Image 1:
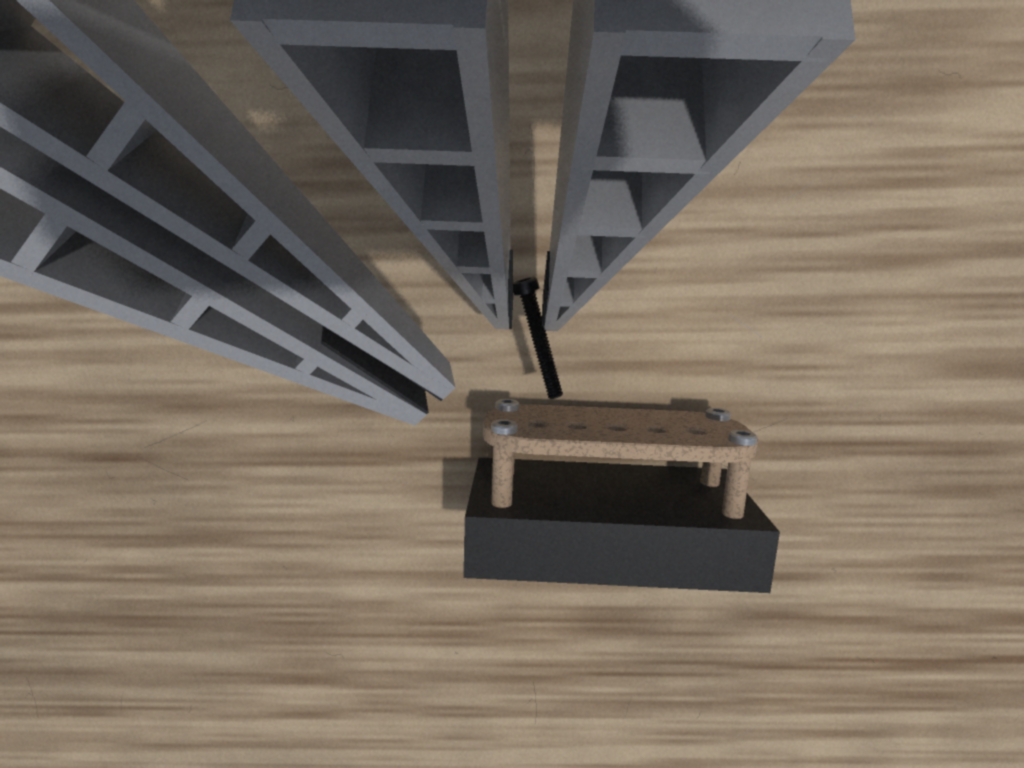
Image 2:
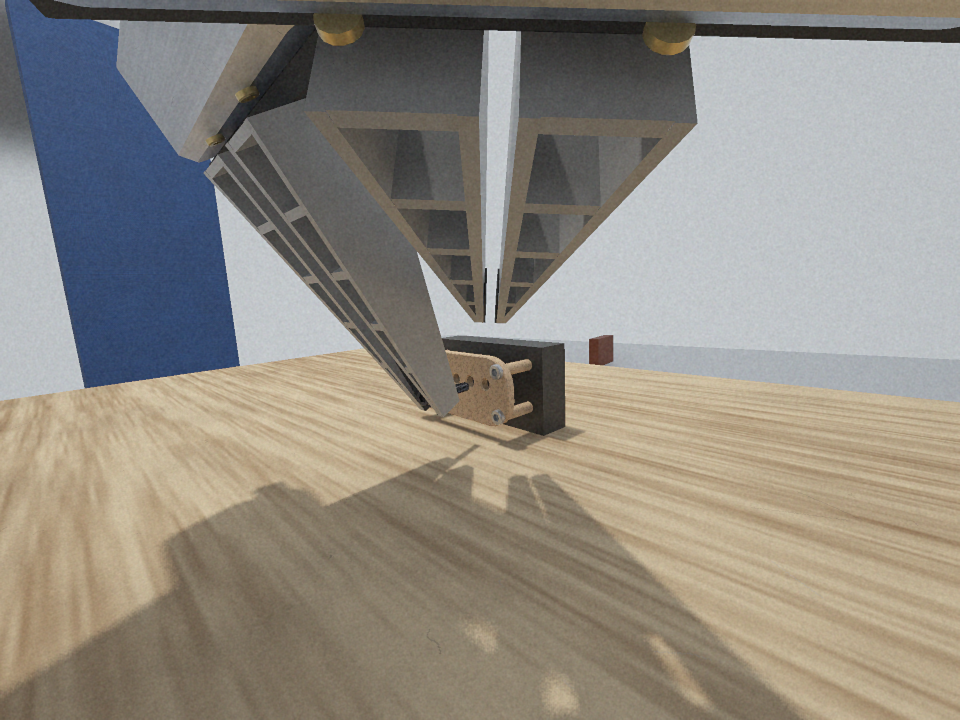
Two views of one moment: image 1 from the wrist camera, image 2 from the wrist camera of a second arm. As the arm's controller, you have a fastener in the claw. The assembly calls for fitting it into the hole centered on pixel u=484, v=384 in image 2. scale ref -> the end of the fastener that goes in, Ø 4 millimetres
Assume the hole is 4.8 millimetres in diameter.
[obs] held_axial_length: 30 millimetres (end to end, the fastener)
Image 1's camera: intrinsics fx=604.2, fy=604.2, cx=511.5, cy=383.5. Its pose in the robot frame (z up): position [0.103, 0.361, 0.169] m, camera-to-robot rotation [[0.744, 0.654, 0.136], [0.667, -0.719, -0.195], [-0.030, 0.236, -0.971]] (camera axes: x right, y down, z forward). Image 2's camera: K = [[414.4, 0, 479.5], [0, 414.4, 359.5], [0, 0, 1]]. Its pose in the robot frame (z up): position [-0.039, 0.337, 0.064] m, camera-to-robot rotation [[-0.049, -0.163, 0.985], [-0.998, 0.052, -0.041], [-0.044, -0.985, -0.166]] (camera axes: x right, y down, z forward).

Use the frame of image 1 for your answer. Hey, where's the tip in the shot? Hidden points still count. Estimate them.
(555, 395)
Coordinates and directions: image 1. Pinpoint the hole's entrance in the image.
(537, 423)
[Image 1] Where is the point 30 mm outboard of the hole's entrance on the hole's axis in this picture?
(543, 303)
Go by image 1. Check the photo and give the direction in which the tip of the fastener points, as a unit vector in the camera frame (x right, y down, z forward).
[0.27, 0.91, 0.30]
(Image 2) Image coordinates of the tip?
(465, 386)
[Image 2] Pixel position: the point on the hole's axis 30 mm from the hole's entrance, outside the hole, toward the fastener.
(427, 398)
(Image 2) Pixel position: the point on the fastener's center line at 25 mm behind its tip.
(430, 395)
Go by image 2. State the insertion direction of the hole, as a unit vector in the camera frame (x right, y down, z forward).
[0.74, -0.14, 0.66]
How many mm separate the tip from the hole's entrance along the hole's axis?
7.4 mm
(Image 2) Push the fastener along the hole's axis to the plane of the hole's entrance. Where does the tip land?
(478, 383)
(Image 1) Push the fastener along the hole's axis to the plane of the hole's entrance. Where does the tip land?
(554, 424)
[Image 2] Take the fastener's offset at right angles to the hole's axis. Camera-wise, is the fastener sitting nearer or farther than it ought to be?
farther
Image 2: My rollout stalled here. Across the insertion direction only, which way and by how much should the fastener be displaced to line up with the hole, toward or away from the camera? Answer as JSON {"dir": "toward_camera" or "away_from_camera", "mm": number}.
{"dir": "toward_camera", "mm": 4.0}
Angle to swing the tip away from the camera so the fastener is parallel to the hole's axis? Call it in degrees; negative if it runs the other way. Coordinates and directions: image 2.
-18
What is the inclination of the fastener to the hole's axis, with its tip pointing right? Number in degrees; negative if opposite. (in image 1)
17
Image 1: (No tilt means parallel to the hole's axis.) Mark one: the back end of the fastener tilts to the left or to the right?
left
